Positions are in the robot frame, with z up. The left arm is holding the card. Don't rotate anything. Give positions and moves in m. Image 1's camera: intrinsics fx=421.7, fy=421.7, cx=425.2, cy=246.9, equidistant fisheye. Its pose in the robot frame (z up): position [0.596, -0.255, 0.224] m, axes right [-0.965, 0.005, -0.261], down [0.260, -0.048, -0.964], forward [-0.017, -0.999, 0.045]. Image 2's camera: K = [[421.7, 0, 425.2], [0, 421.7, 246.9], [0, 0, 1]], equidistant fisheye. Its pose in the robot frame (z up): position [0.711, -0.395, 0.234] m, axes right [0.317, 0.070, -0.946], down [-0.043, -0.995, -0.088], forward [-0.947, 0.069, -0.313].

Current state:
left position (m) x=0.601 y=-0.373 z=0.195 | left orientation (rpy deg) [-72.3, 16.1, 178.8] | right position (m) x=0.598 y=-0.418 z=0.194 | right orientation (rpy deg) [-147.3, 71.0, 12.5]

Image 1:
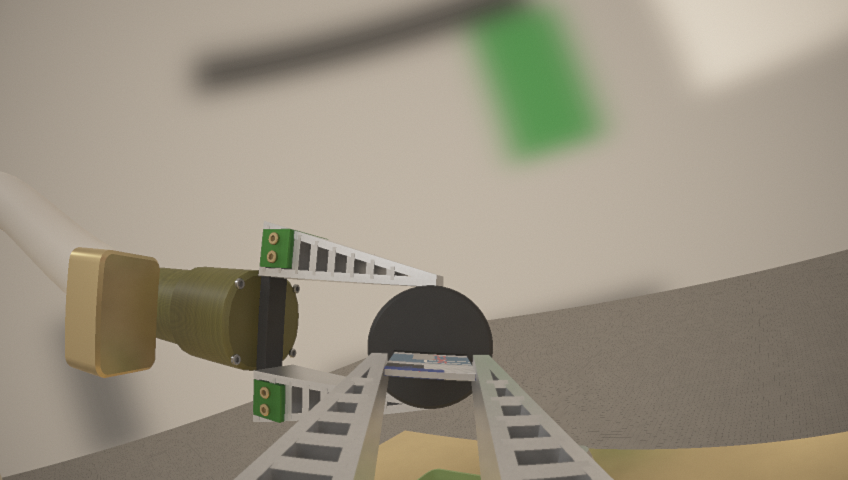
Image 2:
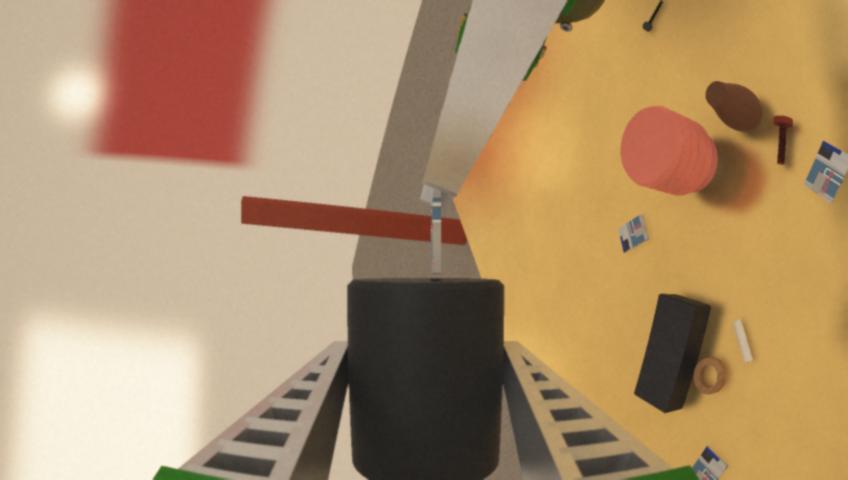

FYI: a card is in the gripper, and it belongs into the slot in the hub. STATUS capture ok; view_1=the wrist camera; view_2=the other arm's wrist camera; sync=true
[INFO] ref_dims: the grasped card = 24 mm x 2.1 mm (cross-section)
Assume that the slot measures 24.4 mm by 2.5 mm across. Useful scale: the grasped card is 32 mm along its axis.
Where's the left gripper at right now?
x=0.601 y=-0.373 z=0.195

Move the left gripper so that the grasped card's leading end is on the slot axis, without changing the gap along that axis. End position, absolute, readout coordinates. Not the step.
x=0.601 y=-0.373 z=0.195

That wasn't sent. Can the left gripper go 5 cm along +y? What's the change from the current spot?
x=0.000 y=0.050 z=0.000
